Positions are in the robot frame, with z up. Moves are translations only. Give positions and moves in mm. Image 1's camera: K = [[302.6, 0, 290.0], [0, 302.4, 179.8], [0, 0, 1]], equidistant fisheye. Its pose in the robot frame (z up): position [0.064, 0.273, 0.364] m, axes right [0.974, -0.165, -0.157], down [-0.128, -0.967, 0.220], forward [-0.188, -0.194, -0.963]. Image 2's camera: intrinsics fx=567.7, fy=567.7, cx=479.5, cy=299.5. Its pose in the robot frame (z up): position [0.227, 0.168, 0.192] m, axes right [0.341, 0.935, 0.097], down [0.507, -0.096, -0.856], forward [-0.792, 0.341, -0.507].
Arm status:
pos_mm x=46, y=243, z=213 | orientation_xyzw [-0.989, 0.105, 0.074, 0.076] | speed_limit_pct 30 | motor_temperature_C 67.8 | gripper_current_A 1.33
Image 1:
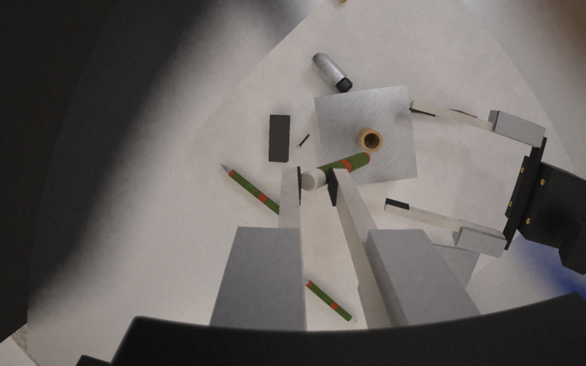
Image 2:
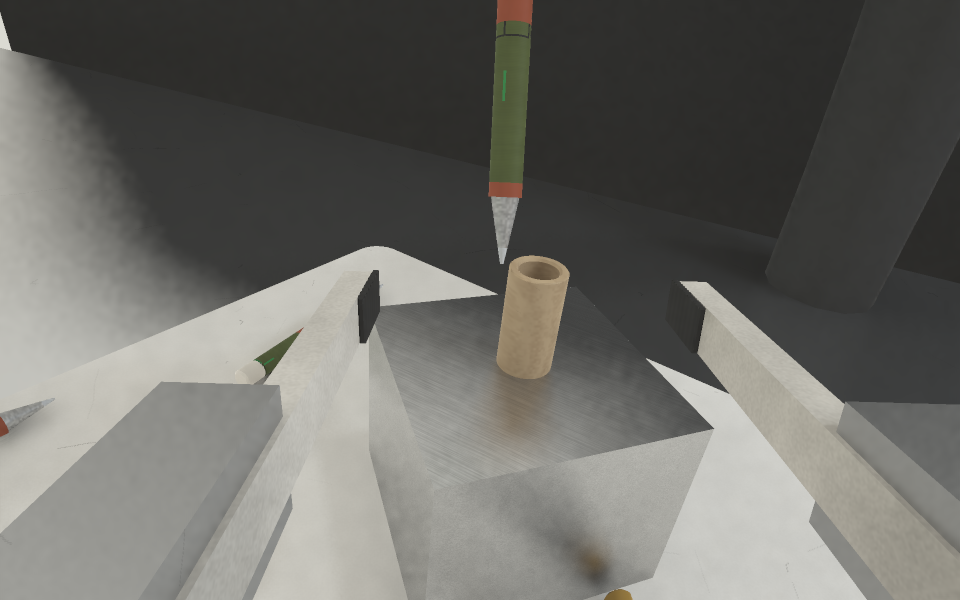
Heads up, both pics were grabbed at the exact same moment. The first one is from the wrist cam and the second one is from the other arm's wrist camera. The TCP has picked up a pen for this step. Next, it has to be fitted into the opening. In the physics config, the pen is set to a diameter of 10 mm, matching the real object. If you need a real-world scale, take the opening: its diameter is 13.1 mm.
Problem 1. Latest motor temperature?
67.8 C
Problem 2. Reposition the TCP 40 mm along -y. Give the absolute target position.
x=46, y=203, z=213
